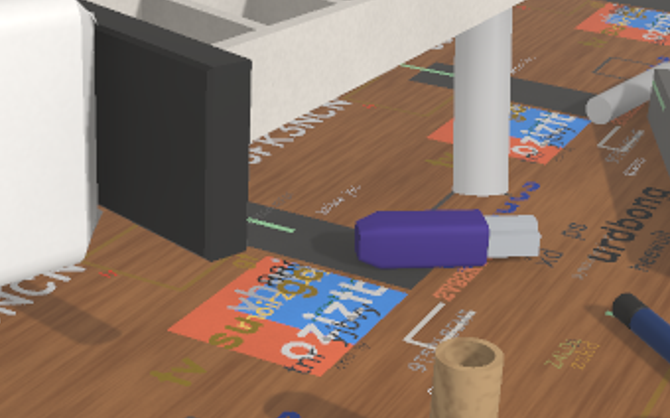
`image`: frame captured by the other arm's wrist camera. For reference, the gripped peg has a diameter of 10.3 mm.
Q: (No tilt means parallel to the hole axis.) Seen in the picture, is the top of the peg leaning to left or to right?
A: left
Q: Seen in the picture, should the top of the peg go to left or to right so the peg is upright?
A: right
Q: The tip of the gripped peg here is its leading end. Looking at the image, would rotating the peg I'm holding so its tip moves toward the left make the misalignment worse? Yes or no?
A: No
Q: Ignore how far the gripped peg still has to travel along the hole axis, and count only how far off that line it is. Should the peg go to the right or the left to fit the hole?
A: It should go to the right.
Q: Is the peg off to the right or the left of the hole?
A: It's off to the left.
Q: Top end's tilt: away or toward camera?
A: away
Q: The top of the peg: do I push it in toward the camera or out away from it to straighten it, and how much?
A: In toward the camera, 13 degrees
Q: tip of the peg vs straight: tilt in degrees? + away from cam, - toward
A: -13°
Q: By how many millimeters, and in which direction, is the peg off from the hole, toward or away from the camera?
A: 4.9 mm toward the camera
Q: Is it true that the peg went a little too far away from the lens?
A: No
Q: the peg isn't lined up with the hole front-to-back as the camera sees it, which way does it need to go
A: back, away from the camera
